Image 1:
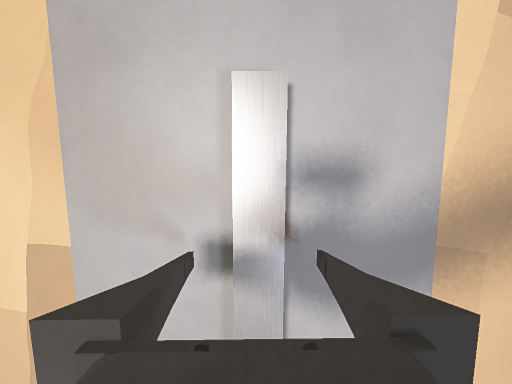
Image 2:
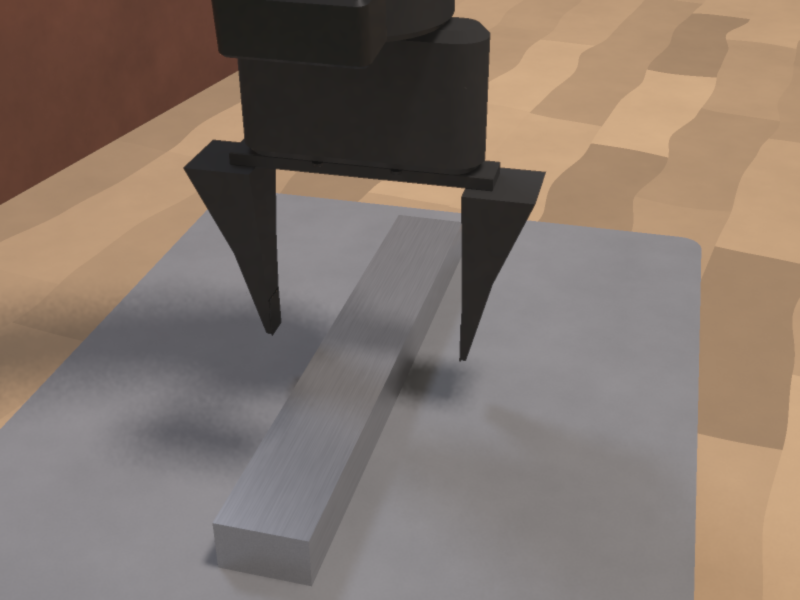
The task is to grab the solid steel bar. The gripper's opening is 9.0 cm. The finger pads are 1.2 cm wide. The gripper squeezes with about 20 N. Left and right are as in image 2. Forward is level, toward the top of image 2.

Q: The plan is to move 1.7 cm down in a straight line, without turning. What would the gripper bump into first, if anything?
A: Nothing
